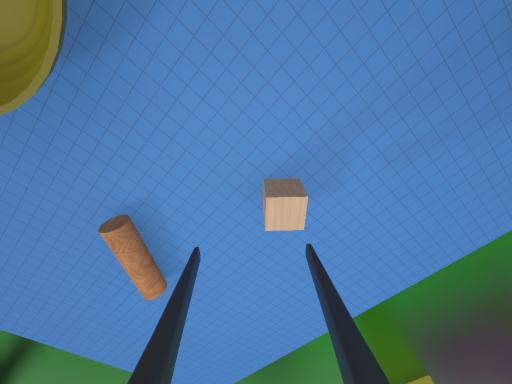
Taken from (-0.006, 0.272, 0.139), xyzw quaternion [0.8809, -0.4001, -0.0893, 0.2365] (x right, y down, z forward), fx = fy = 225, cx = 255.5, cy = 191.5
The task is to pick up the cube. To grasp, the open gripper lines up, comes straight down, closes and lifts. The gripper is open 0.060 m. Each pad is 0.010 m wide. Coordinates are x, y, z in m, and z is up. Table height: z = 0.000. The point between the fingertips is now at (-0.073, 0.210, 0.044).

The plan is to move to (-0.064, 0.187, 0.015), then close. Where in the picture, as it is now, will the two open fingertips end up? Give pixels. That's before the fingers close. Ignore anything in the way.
(242, 231) and (327, 228)

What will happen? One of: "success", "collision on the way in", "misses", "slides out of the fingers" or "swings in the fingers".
misses
